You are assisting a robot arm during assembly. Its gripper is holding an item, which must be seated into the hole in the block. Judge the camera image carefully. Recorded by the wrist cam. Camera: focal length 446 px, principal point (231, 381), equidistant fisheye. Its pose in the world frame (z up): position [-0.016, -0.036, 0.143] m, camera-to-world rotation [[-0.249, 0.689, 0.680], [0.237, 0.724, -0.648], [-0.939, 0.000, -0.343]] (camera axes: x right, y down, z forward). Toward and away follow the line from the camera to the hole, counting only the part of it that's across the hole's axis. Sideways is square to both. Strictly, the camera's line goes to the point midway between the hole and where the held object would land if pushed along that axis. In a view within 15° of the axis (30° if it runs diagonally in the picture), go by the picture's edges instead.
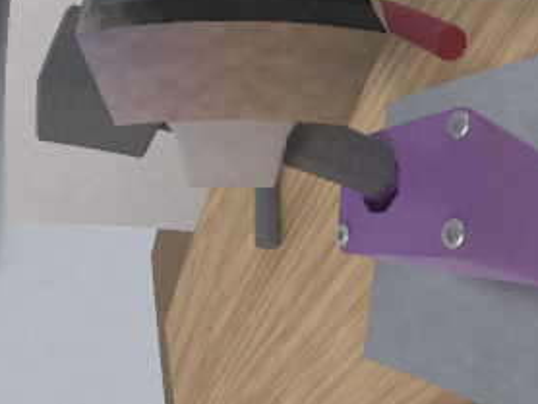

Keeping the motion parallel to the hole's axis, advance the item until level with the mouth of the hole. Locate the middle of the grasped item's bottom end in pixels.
(379, 170)

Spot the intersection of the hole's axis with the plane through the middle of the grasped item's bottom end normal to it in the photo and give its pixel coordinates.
(376, 182)

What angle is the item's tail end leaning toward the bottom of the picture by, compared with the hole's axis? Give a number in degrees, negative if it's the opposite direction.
-6.4

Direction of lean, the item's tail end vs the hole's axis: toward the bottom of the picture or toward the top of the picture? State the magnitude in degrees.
Up, 6.4 degrees

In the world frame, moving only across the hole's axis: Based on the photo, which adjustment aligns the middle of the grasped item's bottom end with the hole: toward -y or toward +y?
+y

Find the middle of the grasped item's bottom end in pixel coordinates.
(376, 169)

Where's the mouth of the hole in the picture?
(379, 183)

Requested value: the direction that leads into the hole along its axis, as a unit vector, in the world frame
[0.00, 0.00, -1.00]

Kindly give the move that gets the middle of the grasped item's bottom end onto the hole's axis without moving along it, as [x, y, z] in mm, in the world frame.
[3.3, 2.5, 0.0]

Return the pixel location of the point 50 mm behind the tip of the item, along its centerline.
(208, 107)

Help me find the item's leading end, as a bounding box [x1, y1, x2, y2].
[360, 144, 394, 194]

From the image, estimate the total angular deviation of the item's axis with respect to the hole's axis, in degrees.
6.5 degrees
